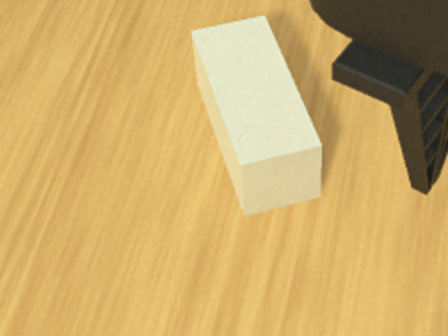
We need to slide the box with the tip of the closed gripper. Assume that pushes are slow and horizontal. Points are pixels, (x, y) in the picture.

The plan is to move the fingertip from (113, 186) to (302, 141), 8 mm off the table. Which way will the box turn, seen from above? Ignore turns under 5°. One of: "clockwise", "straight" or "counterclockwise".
counterclockwise
